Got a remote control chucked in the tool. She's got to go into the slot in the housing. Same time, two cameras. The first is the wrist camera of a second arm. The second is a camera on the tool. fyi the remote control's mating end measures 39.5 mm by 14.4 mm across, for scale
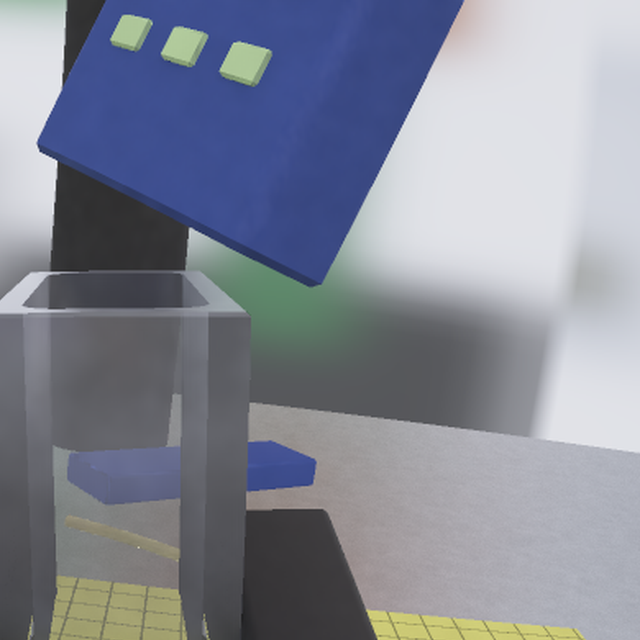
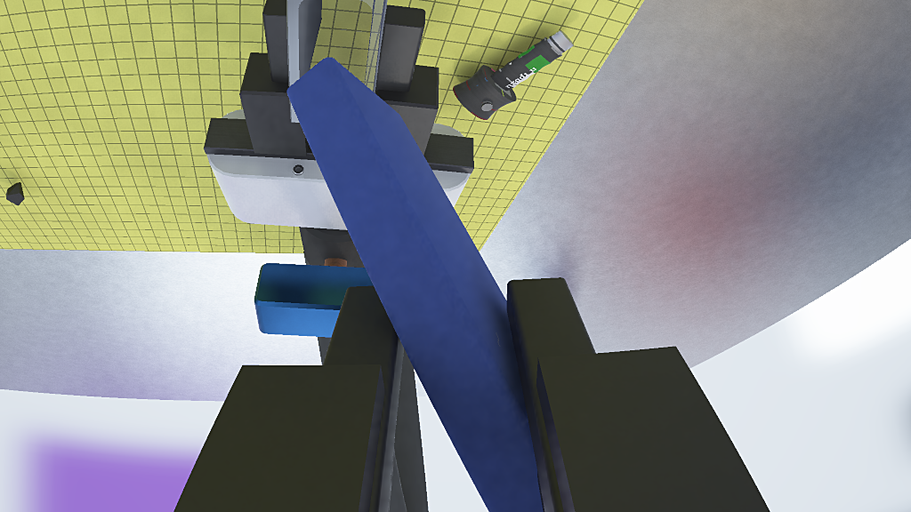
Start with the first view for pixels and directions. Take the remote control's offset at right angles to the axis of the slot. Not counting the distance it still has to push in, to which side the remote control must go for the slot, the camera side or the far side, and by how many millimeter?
To the far side, 6 mm.
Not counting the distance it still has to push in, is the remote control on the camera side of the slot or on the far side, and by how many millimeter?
On the camera side, 6 mm.
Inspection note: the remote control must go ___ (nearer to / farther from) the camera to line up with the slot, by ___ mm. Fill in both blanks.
Farther from, 6 mm
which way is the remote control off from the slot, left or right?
right
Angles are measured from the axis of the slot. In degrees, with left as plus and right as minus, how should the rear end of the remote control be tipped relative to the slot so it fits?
+26.1°
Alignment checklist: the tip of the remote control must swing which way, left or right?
right
